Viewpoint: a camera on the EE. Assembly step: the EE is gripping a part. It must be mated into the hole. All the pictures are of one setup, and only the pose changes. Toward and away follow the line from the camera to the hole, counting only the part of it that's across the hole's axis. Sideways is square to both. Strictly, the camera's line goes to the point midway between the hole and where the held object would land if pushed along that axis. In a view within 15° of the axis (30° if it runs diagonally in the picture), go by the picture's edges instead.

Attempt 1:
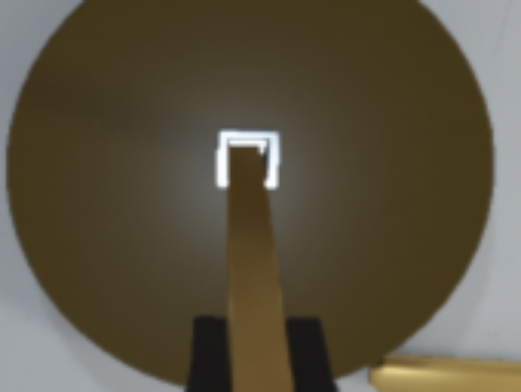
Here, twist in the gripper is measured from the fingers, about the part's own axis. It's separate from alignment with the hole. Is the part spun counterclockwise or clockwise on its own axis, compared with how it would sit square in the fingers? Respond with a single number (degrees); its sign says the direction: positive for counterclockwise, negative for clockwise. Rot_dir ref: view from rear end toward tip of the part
-3
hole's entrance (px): (248, 159)
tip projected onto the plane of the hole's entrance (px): (243, 153)

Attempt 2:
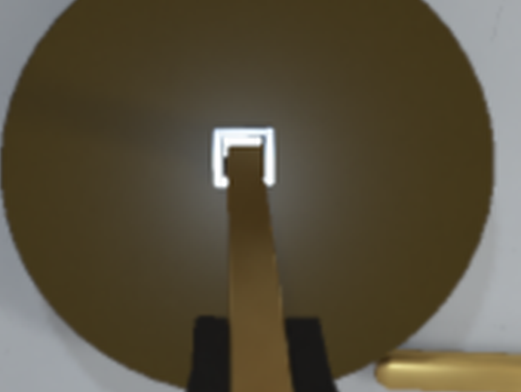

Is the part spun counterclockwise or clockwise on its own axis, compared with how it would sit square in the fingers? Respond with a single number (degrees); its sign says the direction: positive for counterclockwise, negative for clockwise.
0
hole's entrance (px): (243, 157)
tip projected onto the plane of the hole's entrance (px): (243, 157)

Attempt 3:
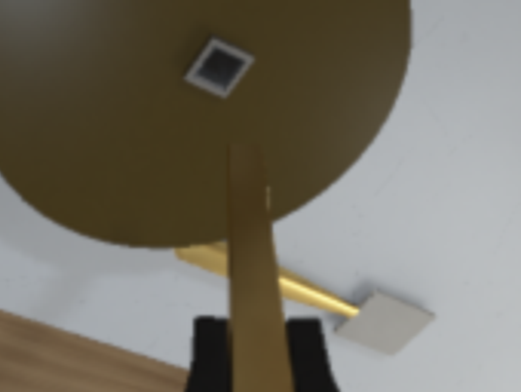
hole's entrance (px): (219, 68)
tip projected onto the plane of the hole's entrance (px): (210, 81)

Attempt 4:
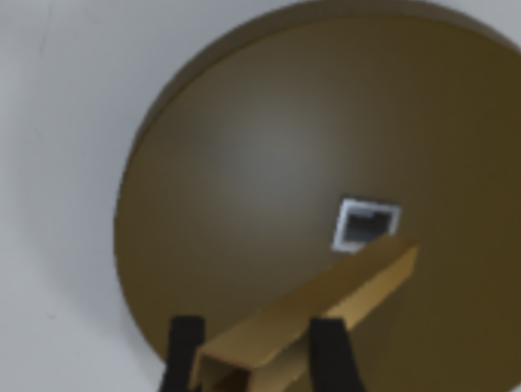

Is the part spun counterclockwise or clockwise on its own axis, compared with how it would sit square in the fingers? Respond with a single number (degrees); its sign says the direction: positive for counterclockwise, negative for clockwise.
-14
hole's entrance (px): (366, 228)
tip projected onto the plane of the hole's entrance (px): (390, 232)

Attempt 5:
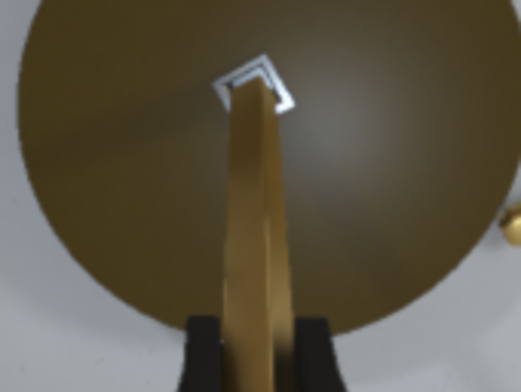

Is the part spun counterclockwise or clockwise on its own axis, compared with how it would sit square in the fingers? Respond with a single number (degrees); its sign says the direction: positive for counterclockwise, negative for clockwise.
29
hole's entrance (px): (252, 93)
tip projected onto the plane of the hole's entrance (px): (253, 92)

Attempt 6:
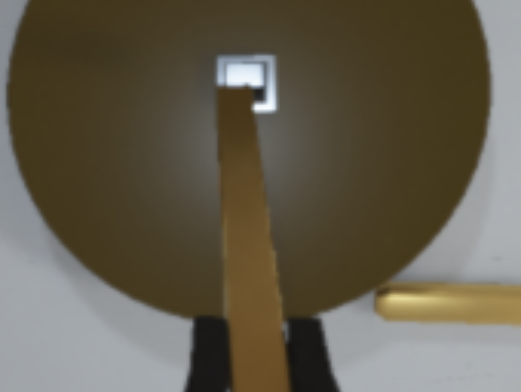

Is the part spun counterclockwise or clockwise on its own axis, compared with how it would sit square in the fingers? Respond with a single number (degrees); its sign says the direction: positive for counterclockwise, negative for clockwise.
-1
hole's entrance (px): (245, 83)
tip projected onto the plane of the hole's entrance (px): (232, 85)

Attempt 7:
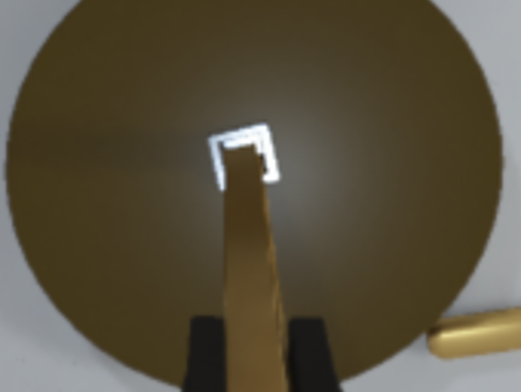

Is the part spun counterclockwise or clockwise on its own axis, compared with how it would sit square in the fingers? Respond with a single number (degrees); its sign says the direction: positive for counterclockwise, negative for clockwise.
12
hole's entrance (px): (243, 158)
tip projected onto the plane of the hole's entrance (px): (243, 158)

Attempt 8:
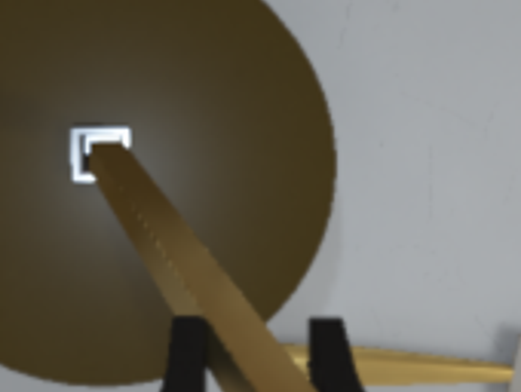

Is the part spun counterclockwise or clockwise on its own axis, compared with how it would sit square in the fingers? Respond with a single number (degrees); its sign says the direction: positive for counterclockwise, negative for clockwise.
-4
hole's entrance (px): (100, 154)
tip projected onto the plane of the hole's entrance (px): (106, 143)
